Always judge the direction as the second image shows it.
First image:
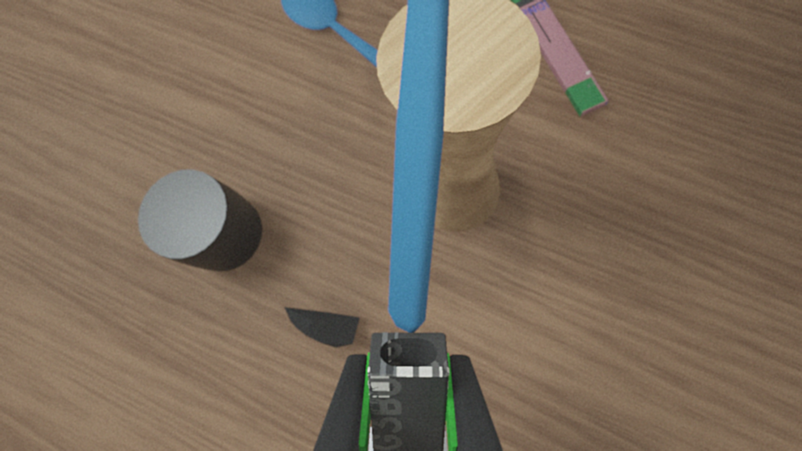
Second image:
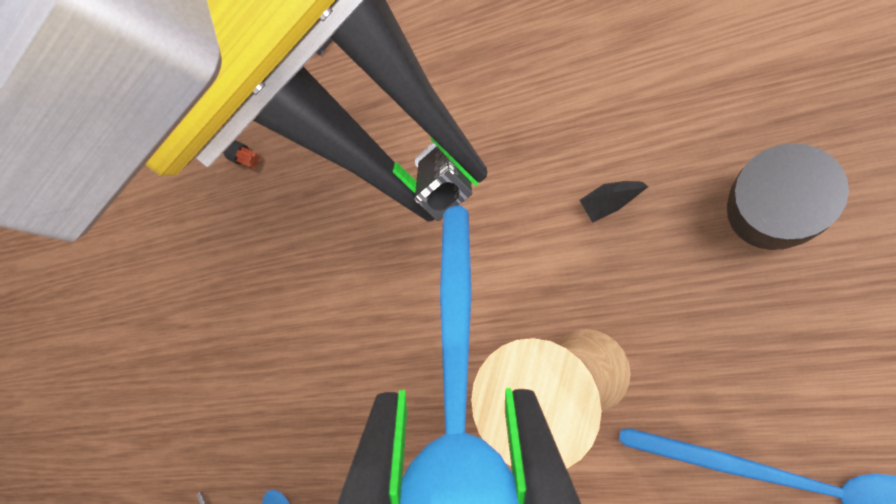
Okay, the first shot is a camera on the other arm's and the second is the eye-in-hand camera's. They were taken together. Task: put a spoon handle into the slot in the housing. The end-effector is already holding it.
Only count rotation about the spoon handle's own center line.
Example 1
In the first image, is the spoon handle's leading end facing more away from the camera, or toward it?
away
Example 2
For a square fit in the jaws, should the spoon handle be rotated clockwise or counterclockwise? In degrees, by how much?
9° clockwise
